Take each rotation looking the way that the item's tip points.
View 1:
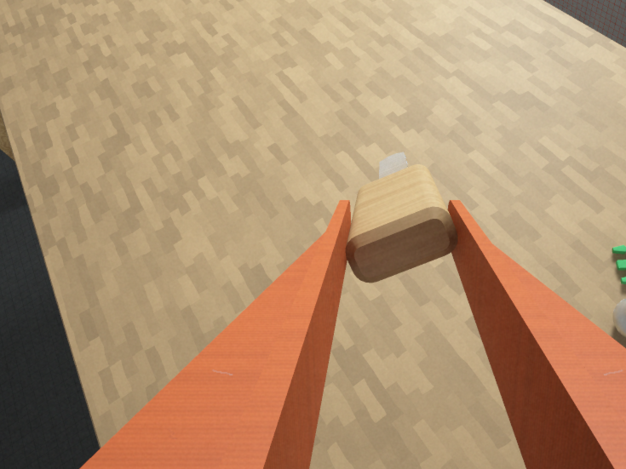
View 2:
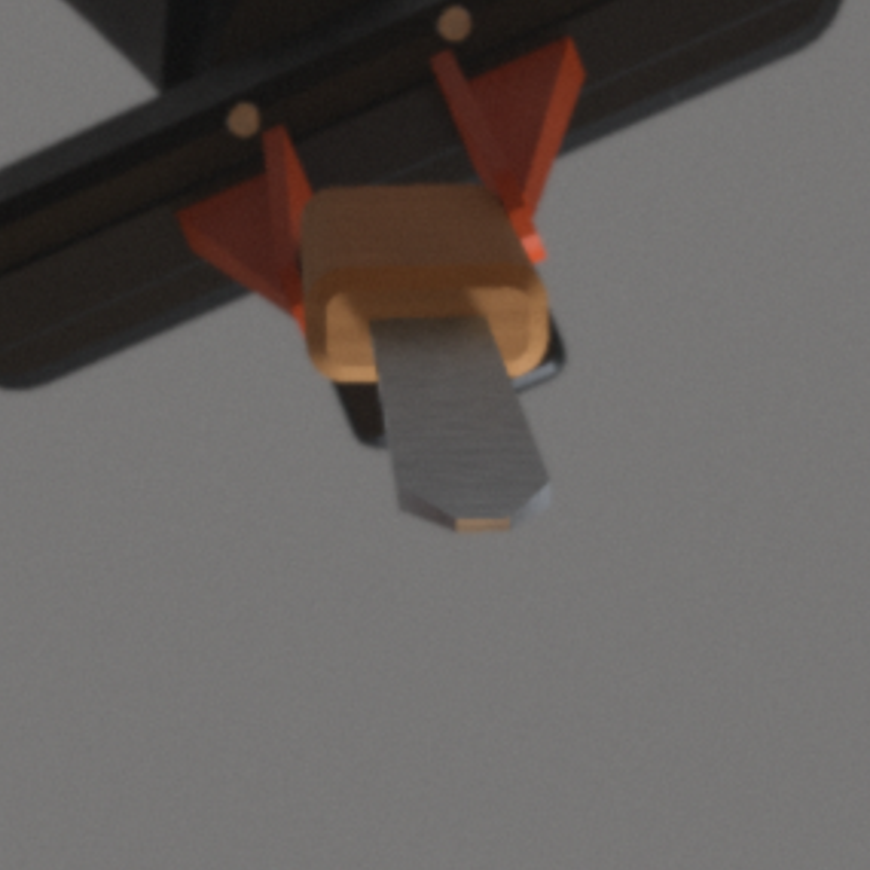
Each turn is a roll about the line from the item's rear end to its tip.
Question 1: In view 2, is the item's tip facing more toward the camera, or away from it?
Toward
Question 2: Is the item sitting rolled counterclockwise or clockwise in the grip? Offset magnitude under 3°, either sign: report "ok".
Counterclockwise
